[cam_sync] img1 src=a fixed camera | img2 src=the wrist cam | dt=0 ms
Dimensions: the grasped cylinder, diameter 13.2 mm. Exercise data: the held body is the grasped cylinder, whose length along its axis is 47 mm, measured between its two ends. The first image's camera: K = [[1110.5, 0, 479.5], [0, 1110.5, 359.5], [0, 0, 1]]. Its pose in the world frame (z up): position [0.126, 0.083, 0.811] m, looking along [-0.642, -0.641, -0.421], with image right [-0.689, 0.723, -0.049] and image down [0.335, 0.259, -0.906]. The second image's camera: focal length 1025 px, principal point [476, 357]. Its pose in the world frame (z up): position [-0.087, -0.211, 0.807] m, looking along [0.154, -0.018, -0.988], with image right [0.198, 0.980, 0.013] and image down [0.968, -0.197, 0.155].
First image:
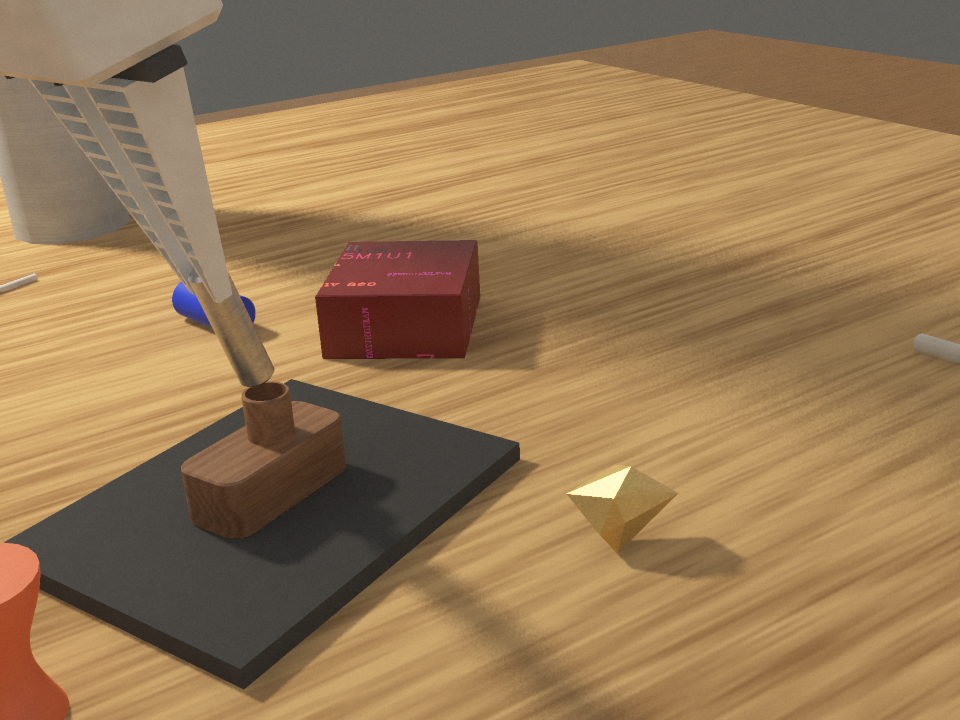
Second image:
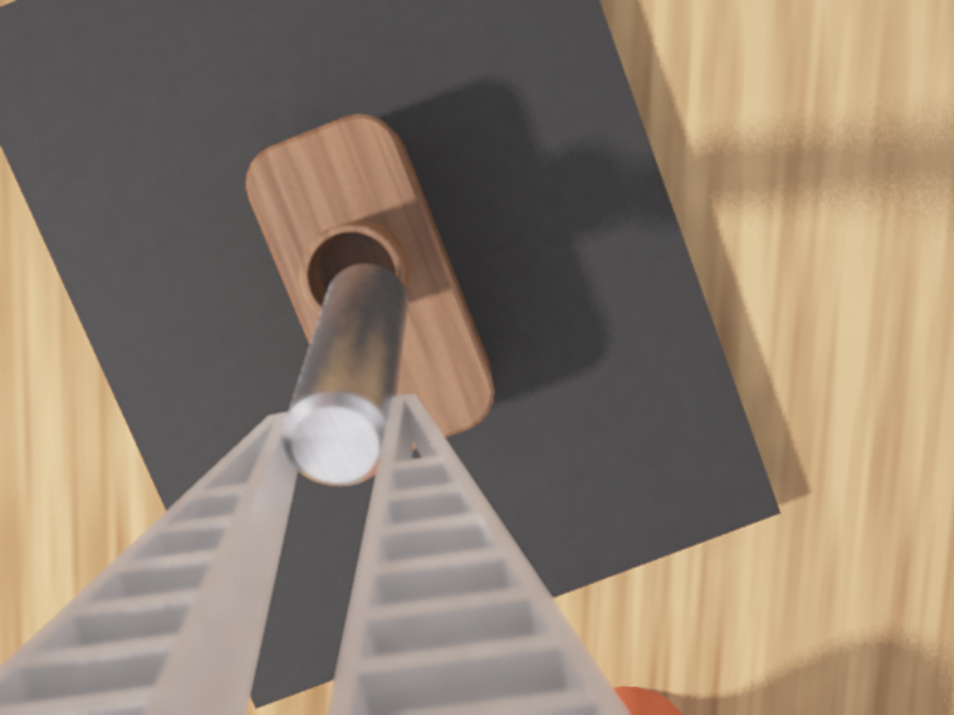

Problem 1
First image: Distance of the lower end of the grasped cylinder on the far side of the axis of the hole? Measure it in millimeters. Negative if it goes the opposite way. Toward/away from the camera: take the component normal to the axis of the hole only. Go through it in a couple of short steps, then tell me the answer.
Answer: Leading end at [258, 378], hole at [265, 391]
Gap along the axis ≈ 7.8 mm
Pushed straight in, it lands at [261, 397]
Its miss has a component of 5.2 px to the near side
Scale that way ≈ 1.18 px/mm
Offset = 5.2 / 1.18 = 4.4 mm
Final answer: -4.4
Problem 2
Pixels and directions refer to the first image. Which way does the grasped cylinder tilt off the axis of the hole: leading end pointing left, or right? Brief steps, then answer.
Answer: Leading end at [258, 378]
30 mm back along its center line: [225, 310]
If it were straight, that would be at [247, 300]
The difference has a component of 23.1 px left
At about 2.95 px/mm, that's 23.1 / 2.95 = 7.8 mm
Its rear end leans asin(7.8 / 30) = 15° that way, so its leading end points right
Final answer: right
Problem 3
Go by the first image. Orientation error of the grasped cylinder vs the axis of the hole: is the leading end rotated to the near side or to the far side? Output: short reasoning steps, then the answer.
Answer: If it were straight, the grasped cylinder would be seen about 65° from end-on
It's seen about 60° from end-on
Its rear end leans 65 - 60 = 5° to the near side, so its leading end points to the far side
Final answer: far side
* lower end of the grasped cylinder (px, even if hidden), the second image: [368, 299]
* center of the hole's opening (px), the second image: [351, 276]
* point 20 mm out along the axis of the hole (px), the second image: [337, 286]
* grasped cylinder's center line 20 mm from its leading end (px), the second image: [356, 351]
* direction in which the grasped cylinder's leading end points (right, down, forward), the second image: [-0.01, -0.42, 0.91]
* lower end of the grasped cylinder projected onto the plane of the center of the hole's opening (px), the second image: [372, 294]
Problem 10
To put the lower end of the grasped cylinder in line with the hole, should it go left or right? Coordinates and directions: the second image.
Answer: left
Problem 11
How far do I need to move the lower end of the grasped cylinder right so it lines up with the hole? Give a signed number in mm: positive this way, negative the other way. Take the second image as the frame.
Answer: -3.5
